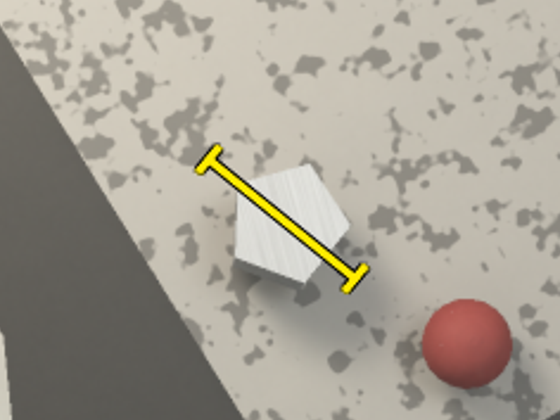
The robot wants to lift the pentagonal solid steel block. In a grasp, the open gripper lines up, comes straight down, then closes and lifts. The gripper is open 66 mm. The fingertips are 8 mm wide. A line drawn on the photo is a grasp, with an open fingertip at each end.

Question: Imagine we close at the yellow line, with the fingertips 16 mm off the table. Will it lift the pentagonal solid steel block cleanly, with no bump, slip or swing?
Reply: Yes
